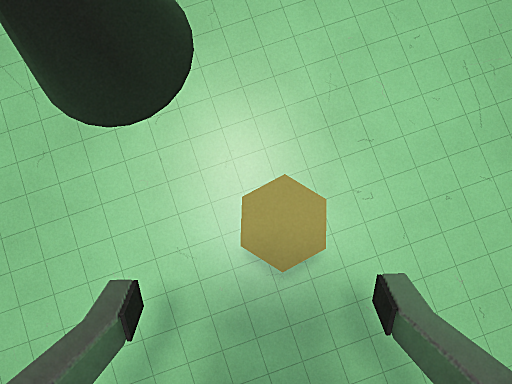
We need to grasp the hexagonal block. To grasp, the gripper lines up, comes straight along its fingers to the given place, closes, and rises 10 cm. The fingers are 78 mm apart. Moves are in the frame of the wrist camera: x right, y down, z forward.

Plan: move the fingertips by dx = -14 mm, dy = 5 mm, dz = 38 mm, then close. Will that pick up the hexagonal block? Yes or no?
No
